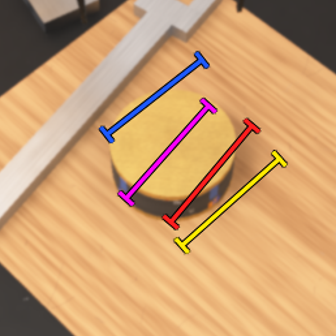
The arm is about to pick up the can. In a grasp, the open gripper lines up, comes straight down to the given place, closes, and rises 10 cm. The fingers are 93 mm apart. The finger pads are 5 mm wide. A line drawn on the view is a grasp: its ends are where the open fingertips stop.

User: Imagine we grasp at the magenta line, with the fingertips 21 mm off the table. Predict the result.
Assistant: It's held firmly, and lifts cleanly.
